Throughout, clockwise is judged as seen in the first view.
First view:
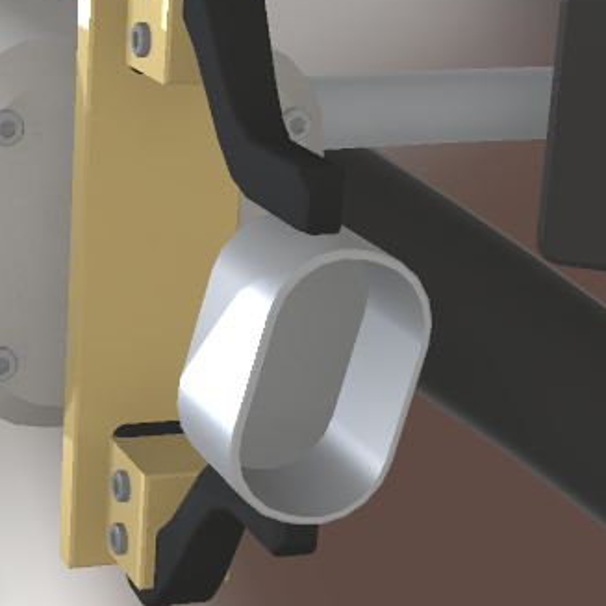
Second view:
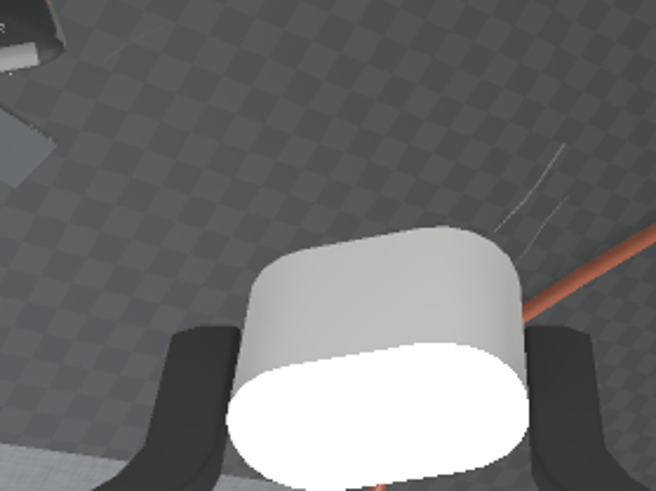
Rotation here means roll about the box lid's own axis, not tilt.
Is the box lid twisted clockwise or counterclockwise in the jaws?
Clockwise
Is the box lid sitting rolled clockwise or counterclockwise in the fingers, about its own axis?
Clockwise
